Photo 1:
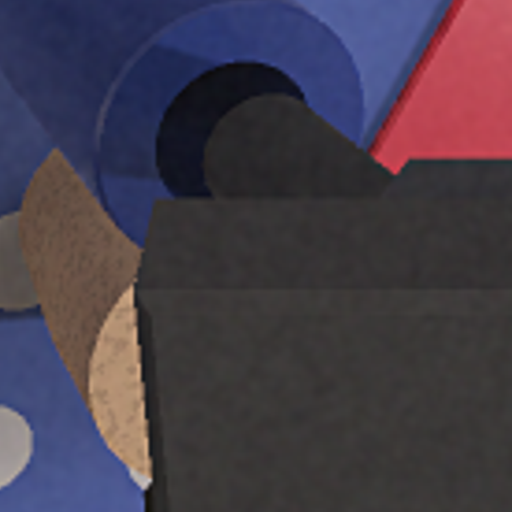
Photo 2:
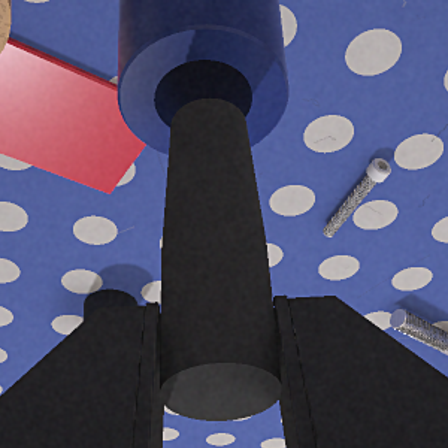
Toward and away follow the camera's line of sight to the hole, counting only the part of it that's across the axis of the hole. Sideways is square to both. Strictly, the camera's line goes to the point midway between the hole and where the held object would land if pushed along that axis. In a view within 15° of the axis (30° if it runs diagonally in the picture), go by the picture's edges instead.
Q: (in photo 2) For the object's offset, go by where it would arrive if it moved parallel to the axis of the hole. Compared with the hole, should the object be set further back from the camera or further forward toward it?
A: Further forward
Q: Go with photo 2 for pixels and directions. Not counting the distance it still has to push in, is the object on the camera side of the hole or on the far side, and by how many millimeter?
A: On the far side, 0.8 mm.
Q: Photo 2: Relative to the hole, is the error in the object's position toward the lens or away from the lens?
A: Away from the lens
